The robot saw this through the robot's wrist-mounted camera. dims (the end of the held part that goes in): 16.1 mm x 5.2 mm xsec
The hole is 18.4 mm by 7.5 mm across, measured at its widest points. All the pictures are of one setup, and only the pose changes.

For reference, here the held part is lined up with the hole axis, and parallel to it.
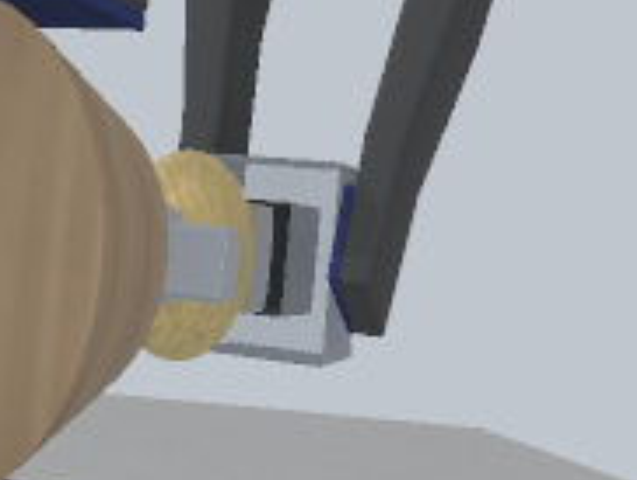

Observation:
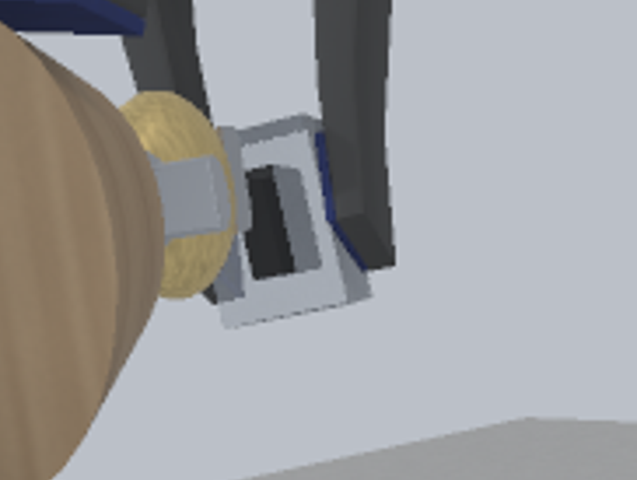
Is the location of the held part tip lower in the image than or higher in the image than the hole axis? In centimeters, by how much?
0.7 cm higher
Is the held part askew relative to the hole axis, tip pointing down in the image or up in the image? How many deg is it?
5° up
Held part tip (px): (234, 177)
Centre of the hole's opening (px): (262, 222)
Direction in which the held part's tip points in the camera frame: [0.37, -0.06, 0.93]
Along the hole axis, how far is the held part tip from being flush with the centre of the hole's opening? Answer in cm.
Unclear when looking along the axis: roughly 0.6 to 2.8 cm. A side view would settle it.

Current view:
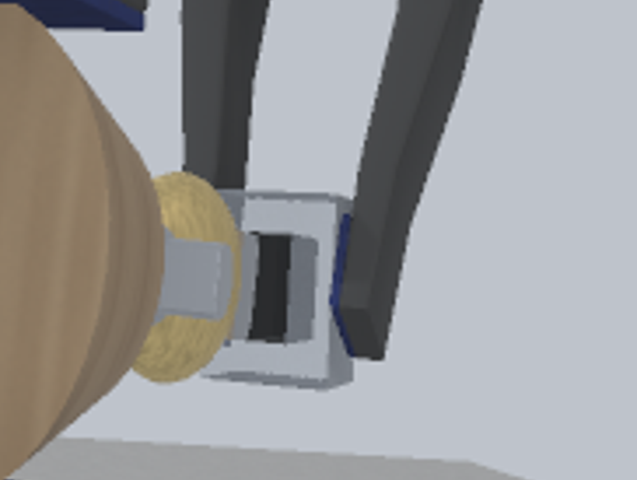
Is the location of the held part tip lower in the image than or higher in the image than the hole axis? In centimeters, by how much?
0.0 cm
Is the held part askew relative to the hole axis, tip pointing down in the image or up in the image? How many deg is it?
1° down
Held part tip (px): (244, 286)
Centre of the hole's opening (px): (266, 287)
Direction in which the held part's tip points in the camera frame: [0.38, 0.10, 0.92]
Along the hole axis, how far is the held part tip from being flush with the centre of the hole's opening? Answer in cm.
Unclear when looking along the axis: roughly 0.6 to 2.9 cm. A side view would settle it.

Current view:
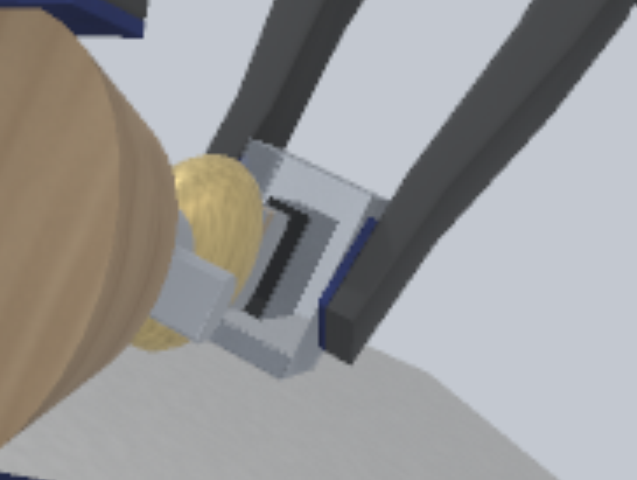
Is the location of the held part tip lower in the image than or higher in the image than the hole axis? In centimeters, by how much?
0.1 cm higher
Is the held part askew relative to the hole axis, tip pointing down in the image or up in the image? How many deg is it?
0°
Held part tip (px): (260, 255)
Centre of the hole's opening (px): (264, 258)
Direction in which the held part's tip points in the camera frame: [0.41, 0.05, 0.91]
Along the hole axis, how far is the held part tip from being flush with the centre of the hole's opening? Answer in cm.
Unclear when looking along the axis: roughly 0 to 1.8 cm. A side view would settle it.

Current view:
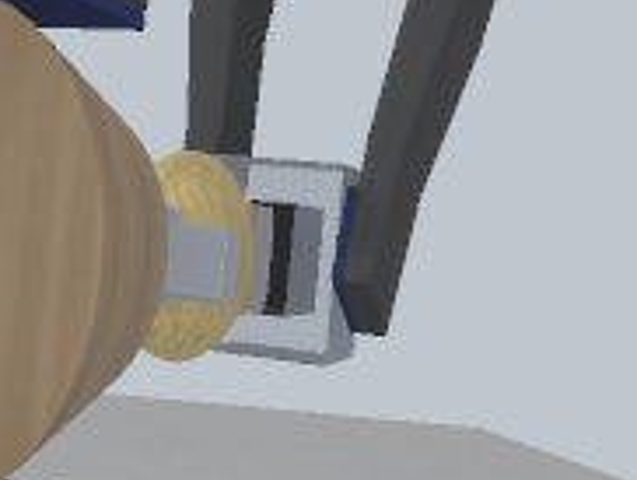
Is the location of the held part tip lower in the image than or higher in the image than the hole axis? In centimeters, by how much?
0.0 cm
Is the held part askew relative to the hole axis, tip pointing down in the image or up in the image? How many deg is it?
0°
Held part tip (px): (259, 258)
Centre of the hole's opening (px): (267, 258)
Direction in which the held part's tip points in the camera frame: [0.41, 0.06, 0.91]
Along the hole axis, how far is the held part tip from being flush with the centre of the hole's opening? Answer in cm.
Unclear when looking along the axis: roughly 0 to 2.1 cm. A side view would settle it.

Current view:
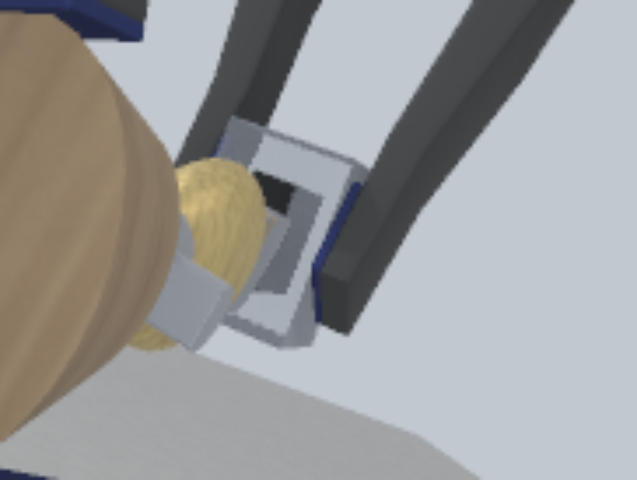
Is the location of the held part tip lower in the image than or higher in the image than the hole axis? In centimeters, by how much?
0.5 cm lower
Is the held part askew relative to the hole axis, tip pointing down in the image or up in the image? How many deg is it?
2° up
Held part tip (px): (260, 257)
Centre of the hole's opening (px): (254, 230)
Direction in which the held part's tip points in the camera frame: [0.41, 0.06, 0.91]
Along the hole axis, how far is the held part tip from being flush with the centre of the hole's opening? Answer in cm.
Unclear when looking along the axis: roughly 0 to 1.9 cm. A side view would settle it.

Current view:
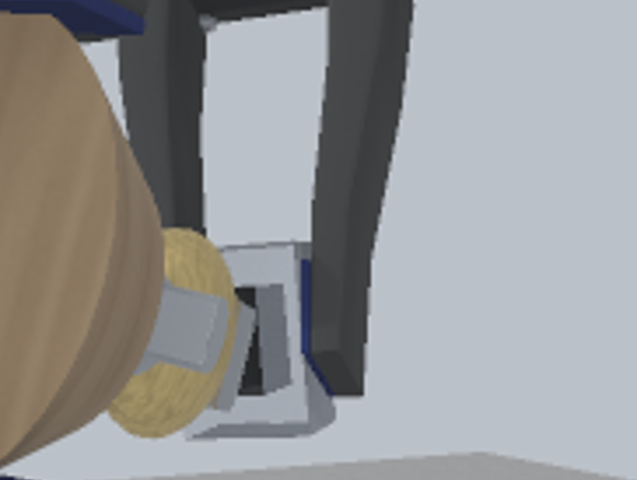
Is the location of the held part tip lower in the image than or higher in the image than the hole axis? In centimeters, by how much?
0.2 cm lower
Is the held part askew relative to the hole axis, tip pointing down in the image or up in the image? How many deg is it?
9° down
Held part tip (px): (234, 360)
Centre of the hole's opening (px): (237, 341)
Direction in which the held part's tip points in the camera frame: [0.37, 0.21, 0.90]
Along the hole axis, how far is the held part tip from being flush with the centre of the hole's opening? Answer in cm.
Unclear when looking along the axis: roughly 0.8 to 3.1 cm. A side view would settle it.
